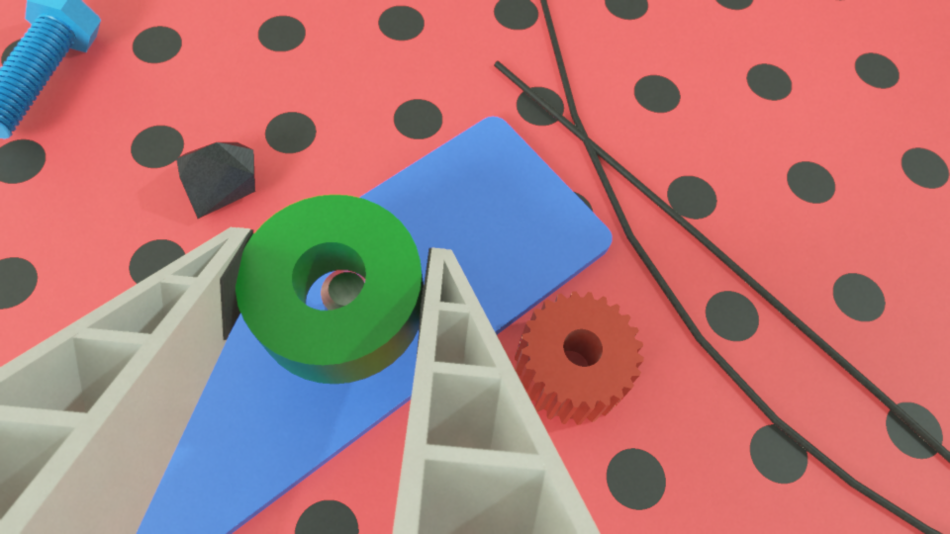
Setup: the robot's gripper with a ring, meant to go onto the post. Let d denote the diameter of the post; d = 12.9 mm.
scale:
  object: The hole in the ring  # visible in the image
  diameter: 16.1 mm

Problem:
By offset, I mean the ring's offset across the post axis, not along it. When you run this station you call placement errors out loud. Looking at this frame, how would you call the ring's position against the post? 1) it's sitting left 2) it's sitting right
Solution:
1
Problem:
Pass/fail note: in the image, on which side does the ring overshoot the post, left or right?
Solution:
Left
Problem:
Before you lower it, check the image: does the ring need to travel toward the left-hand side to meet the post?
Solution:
No
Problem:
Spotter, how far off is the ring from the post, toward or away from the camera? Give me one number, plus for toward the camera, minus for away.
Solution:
+3.9 mm
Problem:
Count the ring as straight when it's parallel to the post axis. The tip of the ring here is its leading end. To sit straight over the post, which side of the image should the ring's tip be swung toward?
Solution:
Left
